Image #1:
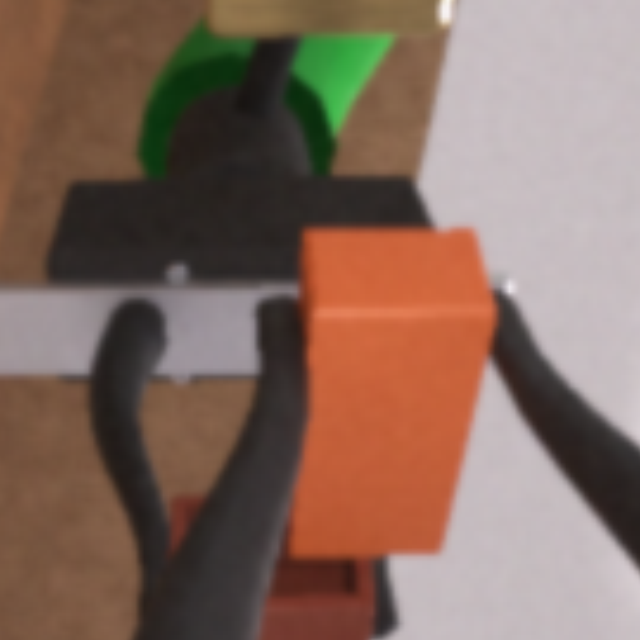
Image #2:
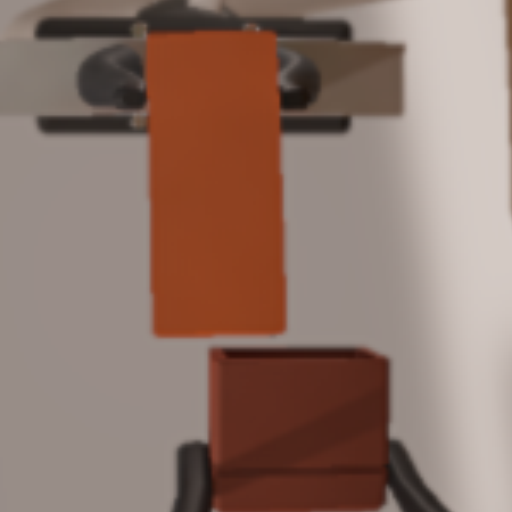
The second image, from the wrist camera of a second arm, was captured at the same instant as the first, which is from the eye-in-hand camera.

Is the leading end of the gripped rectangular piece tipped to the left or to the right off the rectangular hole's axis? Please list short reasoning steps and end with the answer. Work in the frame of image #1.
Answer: Leading end at [361, 517]
50 mm back along its center line: [395, 290]
If it were straight, that would be at [383, 267]
The difference has a component of 11.7 px to the right
At about 7.65 px/mm, that's 11.7 / 7.65 = 1.5 mm
Its back end leans asin(1.5 / 50) = 2° that way, so its leading end points to the left
So: left

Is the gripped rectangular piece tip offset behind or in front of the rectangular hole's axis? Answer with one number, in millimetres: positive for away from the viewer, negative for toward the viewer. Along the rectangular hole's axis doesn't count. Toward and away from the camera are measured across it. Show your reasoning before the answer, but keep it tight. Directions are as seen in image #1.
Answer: Image #1: leading end at [361, 517], rectangular hole at [269, 548]
Image #2: leading end at [217, 336], rectangular hole at [295, 352]
Let g be the gap along the axis, d the offset away from image #1's camera, and s the offset to the right in image #1
s ≈ 14.0 mm
In image #1 it looks 5.1 mm out along the axis: 0.64 g + 0.77 d - 0.04 s = 5.1
In image #2 it looks 2.7 mm out along the axis: 0.99 g - 0.1 d = 2.7
Solving: g = 3.2 mm, d = 4.7 mm
So: 4.7

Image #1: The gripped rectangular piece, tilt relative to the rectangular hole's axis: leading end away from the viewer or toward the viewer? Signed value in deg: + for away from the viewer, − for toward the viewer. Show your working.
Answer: If it were straight, the gripped rectangular piece would be seen about 41° from end-on
It's seen about 36° from end-on
Its back end leans 41 - 36 = 5° toward the viewer, so its leading end points away from the viewer
So: 5
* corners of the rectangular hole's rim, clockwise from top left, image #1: [185, 504], [348, 500], [359, 593], [184, 598]
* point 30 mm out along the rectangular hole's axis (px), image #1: [272, 413]
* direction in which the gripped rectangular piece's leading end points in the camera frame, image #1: [-0.02, 0.82, 0.57]
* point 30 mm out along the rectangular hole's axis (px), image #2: [295, 188]
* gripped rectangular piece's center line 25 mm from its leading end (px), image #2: [214, 197]
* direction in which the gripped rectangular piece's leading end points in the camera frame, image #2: [0.02, 1.00, -0.08]
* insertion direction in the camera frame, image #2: [0.00, 1.00, 0.02]
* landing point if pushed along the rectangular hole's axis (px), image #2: [217, 354]
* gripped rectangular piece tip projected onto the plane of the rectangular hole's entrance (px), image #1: [360, 530]
